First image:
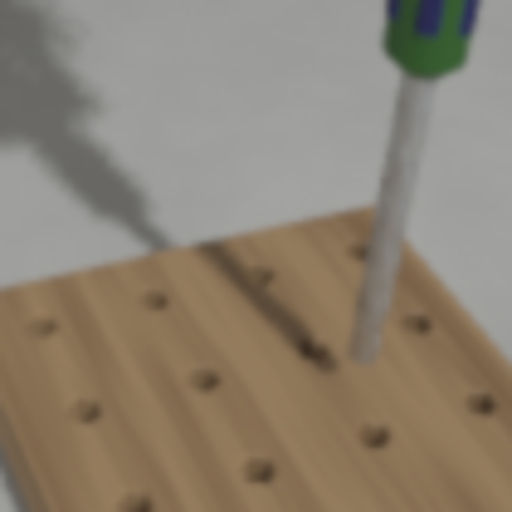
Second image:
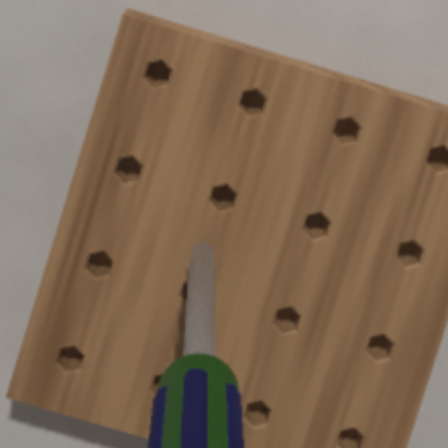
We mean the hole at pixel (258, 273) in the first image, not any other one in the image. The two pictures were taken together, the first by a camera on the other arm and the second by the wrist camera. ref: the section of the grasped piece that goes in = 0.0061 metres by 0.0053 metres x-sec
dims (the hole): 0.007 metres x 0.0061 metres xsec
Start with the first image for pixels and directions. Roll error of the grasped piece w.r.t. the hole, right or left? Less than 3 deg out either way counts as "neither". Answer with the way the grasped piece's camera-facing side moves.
Right
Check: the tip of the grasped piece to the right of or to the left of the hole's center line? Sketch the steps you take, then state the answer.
Leading end at (361, 356), hole at (258, 273)
Gap along the axis ≈ 9.7 mm
Pushed straight in, it lands at (354, 392)
Its miss has a component of 113.2 px right
Scale that way ≈ 4.75 px/mm
Offset = 113.2 / 4.75 = 23.8 mm
Final answer: Right
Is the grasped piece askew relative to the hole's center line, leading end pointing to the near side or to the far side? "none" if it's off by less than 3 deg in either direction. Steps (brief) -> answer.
If it were straight, the grasped piece would be seen about 48° from end-on
It's seen about 48° from end-on
Its rear end leans 48 - 48 = 0°
Final answer: none
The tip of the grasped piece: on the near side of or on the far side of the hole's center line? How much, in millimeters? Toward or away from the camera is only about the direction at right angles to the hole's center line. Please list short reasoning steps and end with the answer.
The first image: leading end at (361, 356), hole at (258, 273)
The second image: leading end at (202, 252), hole at (164, 387)
Let g be the gap along the axis, d the offset away from the first image's camera, and s the offset to the right in the first image
s ≈ 23.8 mm
In the first image it looks -13.5 mm out along the axis: 0.78 g + 0.63 d - 0.03 s = -13.5
In the second image it looks 6.4 mm across the axis (right is positive): -0.71 d - 0.7 s = 6.4
Solving: g = 9.8 mm, d = -32.5 mm
Final answer: Near side, 32.5 mm
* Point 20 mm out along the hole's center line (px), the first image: (267, 199)
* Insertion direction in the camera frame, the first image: [-0.04, 0.73, 0.68]
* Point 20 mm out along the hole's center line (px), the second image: (160, 430)
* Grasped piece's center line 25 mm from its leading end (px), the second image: (201, 294)
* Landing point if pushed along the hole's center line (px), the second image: (202, 238)
